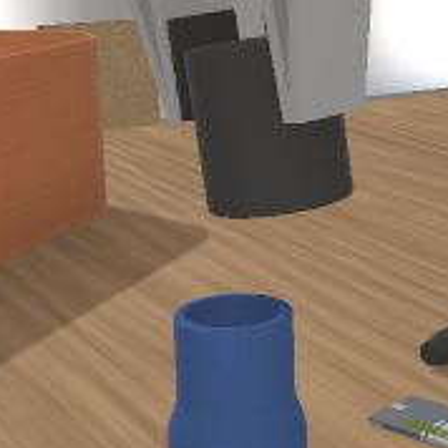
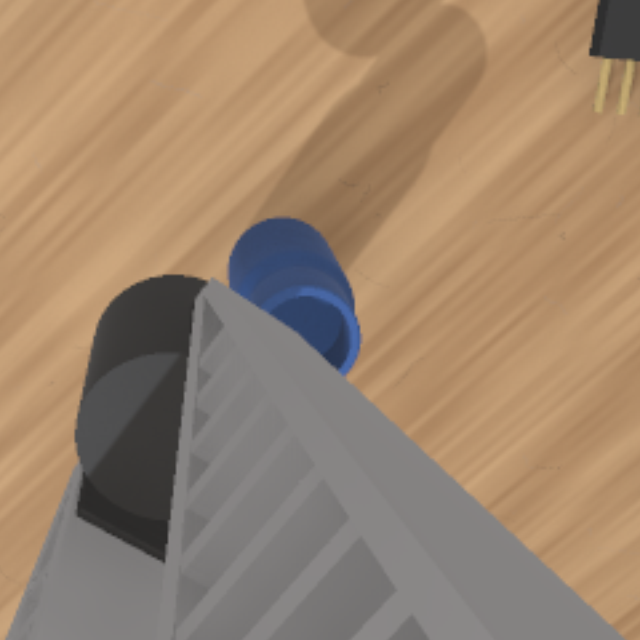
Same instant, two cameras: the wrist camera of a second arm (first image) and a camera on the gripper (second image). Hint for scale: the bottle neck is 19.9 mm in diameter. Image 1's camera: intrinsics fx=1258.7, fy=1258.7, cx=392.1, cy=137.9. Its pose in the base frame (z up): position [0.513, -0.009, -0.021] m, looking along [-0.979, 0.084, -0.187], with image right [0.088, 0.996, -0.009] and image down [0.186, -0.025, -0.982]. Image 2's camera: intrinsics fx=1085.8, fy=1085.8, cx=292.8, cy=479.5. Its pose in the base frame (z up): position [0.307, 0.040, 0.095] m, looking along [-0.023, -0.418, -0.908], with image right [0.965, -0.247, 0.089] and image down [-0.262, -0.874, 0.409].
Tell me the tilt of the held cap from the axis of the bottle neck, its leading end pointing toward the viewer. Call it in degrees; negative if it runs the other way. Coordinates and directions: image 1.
2.9
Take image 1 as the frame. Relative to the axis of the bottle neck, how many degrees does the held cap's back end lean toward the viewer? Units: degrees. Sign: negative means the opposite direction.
-2.9
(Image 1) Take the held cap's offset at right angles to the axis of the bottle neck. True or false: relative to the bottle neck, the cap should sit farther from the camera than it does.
False
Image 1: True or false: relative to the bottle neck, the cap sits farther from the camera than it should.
True
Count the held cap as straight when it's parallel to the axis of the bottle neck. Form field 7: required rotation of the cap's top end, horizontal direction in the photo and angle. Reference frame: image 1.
Right, 6.5°
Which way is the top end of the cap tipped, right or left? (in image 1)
It's tipped left.
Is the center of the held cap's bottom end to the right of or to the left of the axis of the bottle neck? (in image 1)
right
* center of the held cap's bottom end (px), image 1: (281, 200)
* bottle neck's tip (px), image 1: (233, 310)
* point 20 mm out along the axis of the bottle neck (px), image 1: (229, 194)
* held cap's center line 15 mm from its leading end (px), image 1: (269, 119)
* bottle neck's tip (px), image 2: (305, 341)
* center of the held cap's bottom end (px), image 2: (176, 352)
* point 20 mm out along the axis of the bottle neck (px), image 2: (317, 378)
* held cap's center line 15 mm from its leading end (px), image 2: (174, 394)
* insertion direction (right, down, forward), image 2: [-0.09, -0.41, 0.91]
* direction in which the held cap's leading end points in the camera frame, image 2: [-0.07, -0.52, 0.85]
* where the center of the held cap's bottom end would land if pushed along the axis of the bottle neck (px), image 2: (177, 328)
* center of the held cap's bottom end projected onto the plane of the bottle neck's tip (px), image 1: (283, 273)
